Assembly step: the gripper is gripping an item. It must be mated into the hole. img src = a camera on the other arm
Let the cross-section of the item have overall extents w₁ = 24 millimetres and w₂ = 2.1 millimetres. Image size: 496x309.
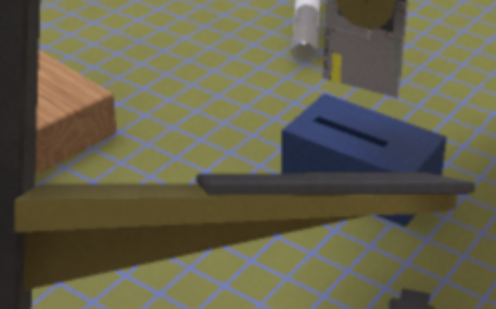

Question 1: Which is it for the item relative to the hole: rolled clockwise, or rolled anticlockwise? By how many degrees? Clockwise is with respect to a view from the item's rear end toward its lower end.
9° anticlockwise
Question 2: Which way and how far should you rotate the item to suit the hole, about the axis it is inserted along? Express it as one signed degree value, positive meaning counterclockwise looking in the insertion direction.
-9°
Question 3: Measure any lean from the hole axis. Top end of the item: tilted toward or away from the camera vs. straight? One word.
toward
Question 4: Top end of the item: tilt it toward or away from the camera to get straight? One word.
away
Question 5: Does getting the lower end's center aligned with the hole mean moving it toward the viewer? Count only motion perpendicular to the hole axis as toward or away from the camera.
Yes
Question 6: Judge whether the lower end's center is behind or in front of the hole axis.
Behind
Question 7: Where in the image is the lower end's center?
(360, 86)
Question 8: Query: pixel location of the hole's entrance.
(350, 131)
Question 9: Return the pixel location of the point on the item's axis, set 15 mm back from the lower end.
(363, 45)
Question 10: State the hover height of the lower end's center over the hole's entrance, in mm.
13.7
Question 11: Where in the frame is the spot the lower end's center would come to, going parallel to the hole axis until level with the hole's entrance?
(358, 124)
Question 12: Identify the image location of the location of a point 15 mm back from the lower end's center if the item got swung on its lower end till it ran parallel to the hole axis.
(363, 43)
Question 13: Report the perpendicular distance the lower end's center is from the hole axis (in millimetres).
4.8
